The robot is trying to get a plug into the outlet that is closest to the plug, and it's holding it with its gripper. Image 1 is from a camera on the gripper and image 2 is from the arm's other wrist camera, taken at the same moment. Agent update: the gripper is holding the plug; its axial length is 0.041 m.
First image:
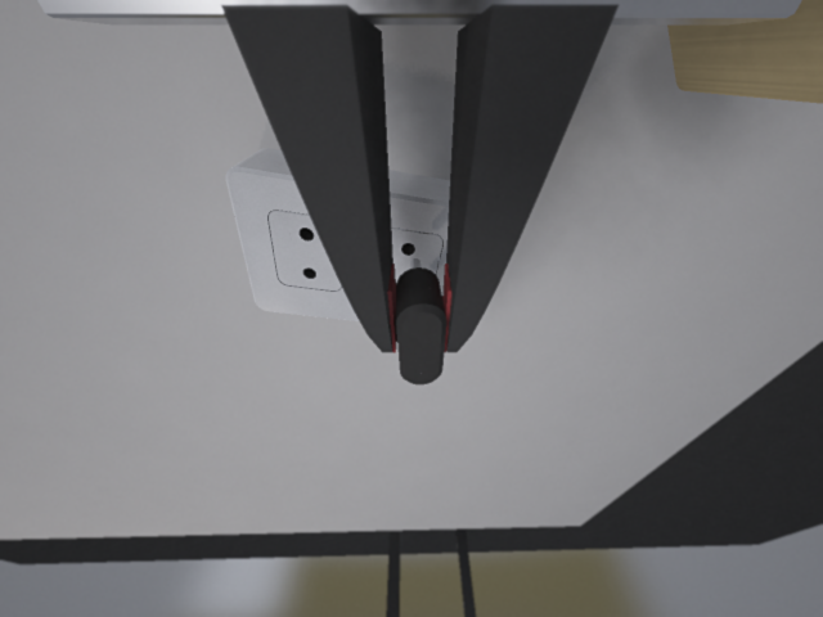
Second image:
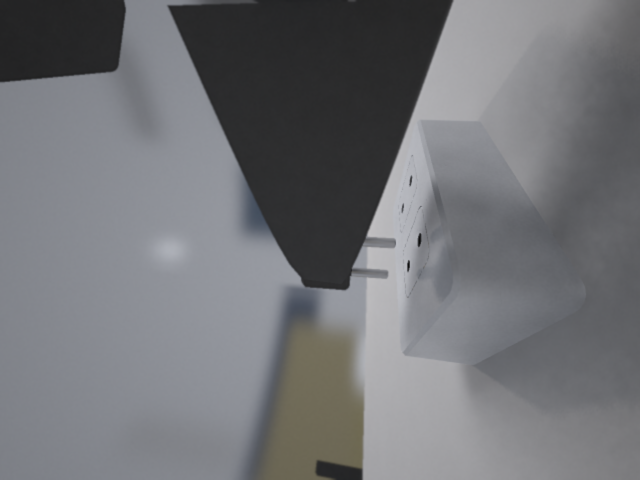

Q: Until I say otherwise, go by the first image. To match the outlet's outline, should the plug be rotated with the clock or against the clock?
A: with

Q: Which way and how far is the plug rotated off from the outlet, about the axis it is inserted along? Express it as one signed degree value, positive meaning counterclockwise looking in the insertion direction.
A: +10°

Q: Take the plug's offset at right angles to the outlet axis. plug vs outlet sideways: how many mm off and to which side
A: 4.5 mm, right

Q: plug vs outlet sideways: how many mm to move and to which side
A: 4.5 mm, left

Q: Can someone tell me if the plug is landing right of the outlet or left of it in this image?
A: It's landing right of it.

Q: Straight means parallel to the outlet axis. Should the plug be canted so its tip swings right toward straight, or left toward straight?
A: Right

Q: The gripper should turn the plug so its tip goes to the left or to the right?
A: So the tip goes to the right.
